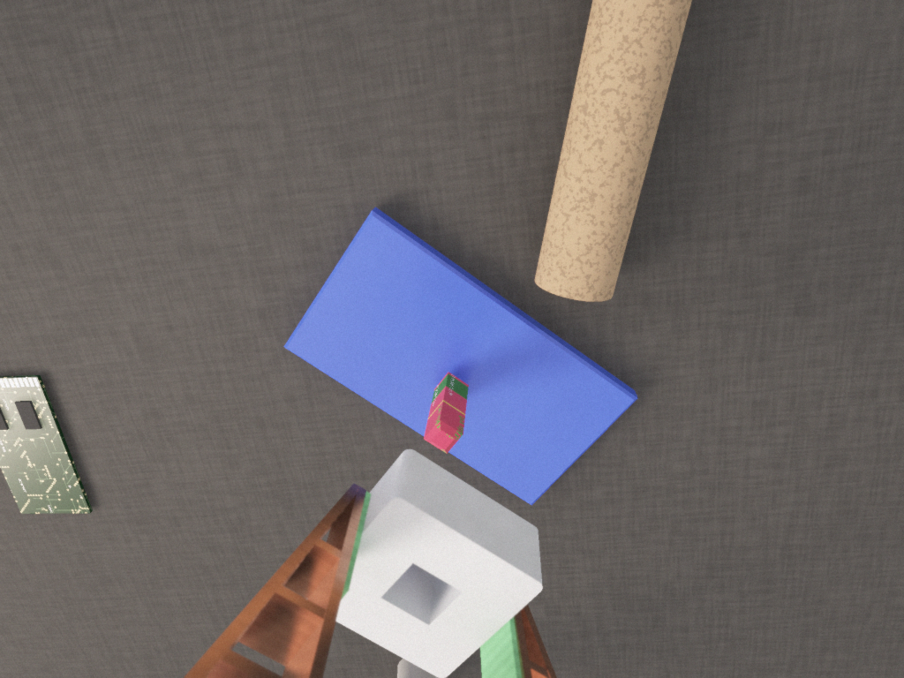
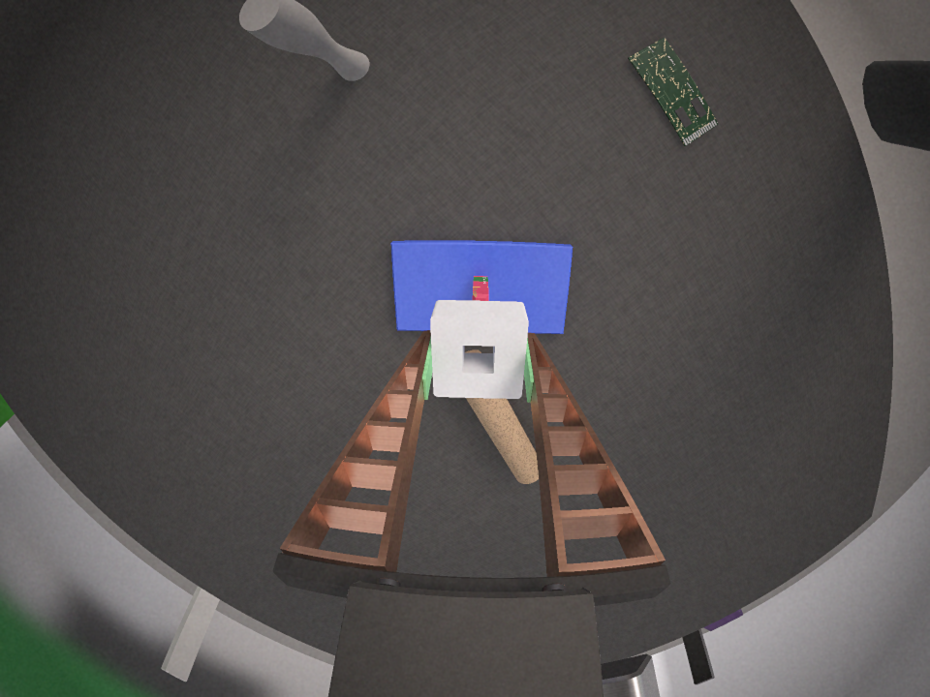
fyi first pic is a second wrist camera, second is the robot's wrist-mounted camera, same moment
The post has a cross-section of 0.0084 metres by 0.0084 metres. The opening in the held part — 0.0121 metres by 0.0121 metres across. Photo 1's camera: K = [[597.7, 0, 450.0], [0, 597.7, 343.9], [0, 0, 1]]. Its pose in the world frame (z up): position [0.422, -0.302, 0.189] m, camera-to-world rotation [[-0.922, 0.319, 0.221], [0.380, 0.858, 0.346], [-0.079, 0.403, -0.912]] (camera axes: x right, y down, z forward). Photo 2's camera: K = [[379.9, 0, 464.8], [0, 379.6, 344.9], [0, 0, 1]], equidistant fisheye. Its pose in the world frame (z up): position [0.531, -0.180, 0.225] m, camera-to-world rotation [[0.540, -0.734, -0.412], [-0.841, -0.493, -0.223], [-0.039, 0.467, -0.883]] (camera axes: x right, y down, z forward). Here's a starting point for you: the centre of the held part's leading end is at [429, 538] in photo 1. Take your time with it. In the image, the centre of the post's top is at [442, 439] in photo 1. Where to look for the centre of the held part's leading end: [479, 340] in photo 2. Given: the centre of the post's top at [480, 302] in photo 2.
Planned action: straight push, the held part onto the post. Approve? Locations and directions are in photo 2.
Yes. It's lined up and straight, so push it straight on.
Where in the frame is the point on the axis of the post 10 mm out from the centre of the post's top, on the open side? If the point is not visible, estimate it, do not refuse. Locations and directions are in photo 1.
[439, 459]
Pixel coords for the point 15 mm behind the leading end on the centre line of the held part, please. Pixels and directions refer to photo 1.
[421, 589]
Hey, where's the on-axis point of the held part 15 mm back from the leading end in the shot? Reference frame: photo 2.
[478, 358]
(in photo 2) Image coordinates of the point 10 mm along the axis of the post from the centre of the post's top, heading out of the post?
[480, 310]
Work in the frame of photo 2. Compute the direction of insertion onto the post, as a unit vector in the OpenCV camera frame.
[0.04, -0.47, 0.88]
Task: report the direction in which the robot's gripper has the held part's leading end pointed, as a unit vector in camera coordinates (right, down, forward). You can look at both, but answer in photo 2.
[0.04, -0.46, 0.89]
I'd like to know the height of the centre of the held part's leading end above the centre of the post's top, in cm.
4.12 cm
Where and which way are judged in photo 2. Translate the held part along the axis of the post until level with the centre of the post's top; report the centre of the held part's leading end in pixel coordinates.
[479, 304]
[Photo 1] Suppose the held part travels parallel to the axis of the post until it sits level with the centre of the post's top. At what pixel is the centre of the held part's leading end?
[445, 439]
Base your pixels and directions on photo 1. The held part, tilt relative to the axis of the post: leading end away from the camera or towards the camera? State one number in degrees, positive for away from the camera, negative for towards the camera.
0
